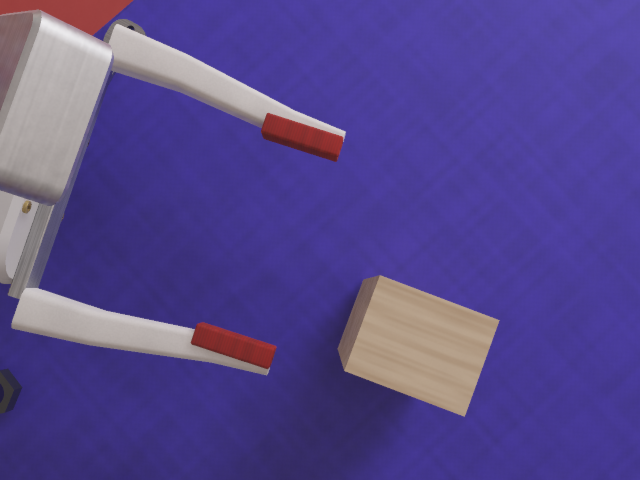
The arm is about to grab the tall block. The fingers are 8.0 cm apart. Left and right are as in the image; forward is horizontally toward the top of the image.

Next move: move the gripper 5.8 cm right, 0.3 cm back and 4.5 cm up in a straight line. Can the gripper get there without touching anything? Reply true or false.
false
